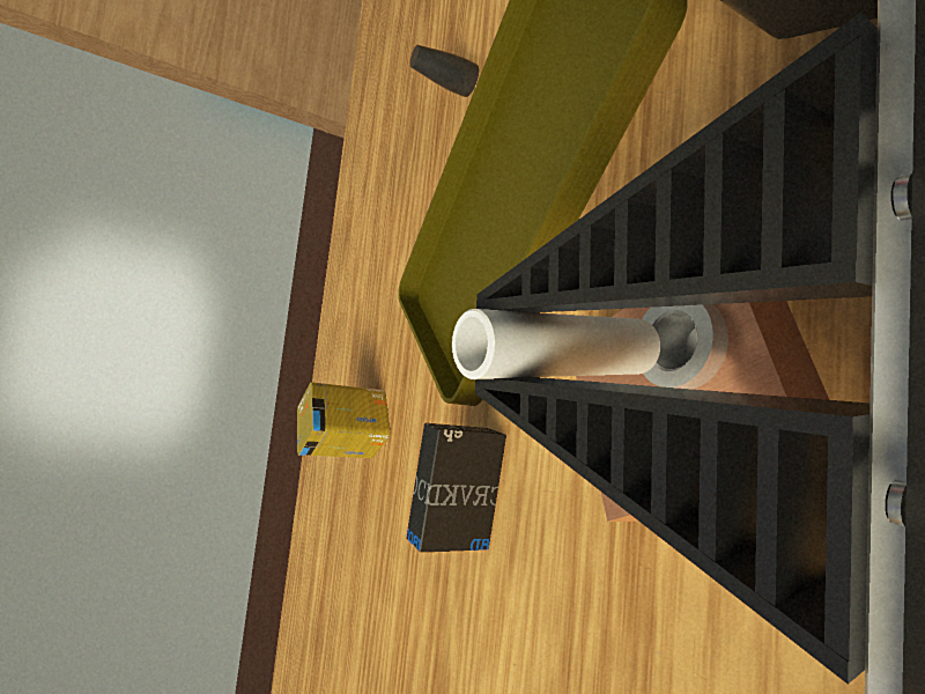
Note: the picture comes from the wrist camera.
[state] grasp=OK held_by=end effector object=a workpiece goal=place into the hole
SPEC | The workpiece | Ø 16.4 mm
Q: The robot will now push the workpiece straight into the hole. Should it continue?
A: No. Tilt the workpiece's tail end 6.5 deg up in the image and 7.7 deg away from the camera, pivoting on its tip. Shift the workpiece 3.8 mm up in the image and 4.4 mm towards the camera. Then guide it straight in.
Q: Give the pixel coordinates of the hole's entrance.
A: (671, 340)
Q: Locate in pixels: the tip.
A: (636, 346)
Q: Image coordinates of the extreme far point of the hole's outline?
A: (649, 336)
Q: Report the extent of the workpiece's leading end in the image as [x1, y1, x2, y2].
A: [614, 319, 660, 373]
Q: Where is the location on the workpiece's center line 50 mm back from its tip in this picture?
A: (506, 344)
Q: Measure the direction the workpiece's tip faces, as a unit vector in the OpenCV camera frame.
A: [0.82, 0.01, 0.58]
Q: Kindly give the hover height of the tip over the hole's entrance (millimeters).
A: 8.6 mm
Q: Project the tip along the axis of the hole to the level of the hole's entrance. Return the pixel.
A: (656, 350)
